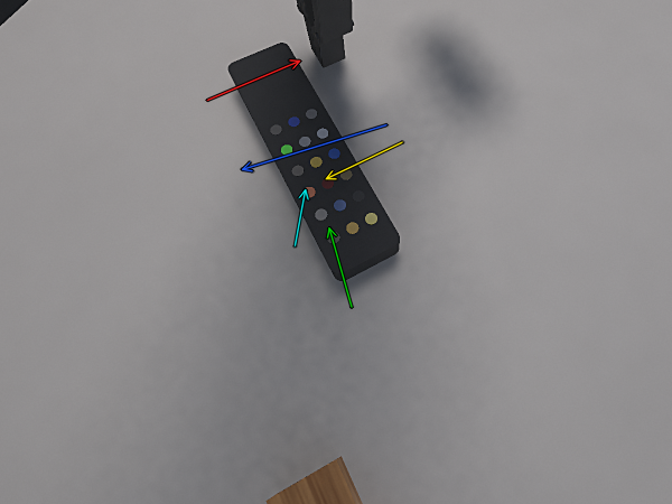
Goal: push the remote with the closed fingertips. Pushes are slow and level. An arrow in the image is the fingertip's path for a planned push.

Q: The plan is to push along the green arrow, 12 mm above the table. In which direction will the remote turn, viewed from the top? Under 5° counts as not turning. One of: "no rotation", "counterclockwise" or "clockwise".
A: no rotation
